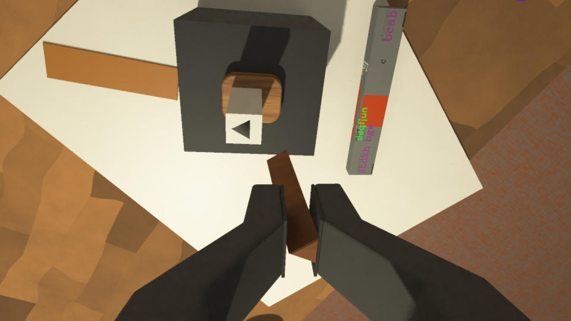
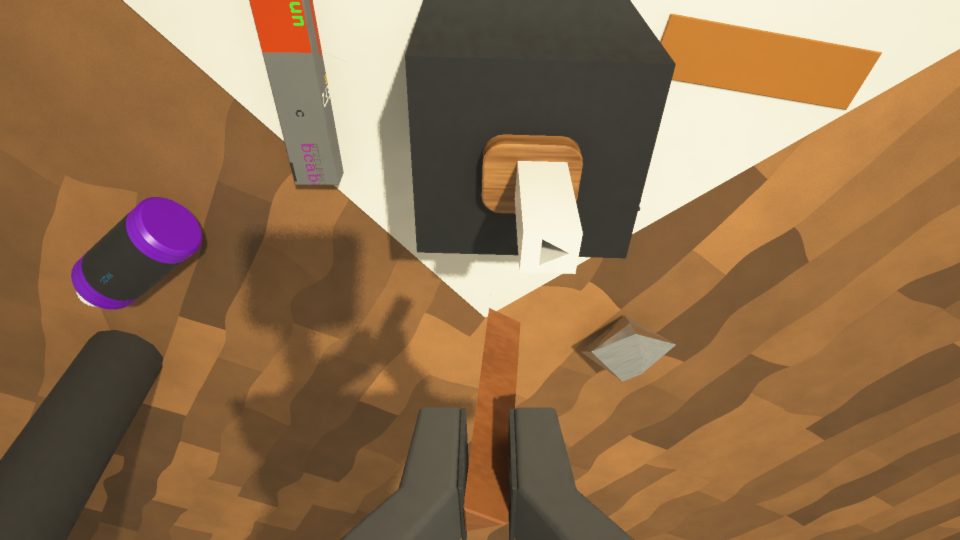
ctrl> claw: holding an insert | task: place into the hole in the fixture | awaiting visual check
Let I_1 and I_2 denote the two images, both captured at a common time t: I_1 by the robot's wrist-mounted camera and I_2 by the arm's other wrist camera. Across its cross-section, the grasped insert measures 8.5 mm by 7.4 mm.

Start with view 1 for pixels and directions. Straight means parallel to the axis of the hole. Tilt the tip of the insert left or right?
Right
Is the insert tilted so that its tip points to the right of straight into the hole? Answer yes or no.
no
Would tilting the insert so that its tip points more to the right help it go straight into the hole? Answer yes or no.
yes
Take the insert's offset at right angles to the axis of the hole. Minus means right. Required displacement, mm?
14.1 mm
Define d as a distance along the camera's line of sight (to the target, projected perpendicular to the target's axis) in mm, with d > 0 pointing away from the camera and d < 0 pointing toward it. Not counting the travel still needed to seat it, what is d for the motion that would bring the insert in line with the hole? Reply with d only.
-0.8
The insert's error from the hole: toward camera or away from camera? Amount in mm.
Away from camera, 0.8 mm.
